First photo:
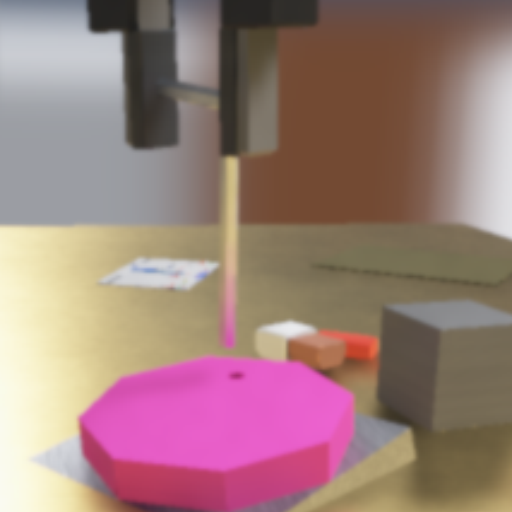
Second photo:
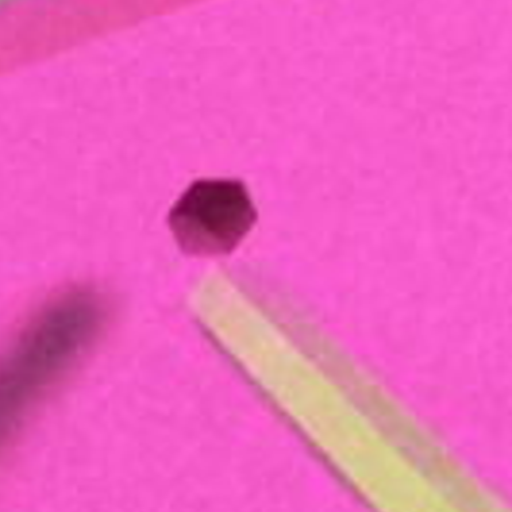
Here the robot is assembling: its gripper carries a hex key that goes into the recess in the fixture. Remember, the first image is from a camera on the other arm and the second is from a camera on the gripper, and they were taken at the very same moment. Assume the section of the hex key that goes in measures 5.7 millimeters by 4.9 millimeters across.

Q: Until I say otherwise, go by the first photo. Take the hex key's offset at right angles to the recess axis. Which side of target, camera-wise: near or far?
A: Far.
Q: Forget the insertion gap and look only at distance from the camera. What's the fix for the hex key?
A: Move it toward the camera.
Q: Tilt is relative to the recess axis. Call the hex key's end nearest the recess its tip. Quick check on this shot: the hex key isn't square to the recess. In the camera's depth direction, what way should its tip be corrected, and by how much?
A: Toward the camera, 7°
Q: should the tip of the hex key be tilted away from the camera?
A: no
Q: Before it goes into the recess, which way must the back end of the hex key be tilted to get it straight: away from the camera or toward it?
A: The back end must be tilted 7° away from the camera.
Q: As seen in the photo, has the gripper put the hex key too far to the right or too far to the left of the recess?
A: It has put it too far to the left.
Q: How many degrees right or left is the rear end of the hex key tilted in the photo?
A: 4° right.
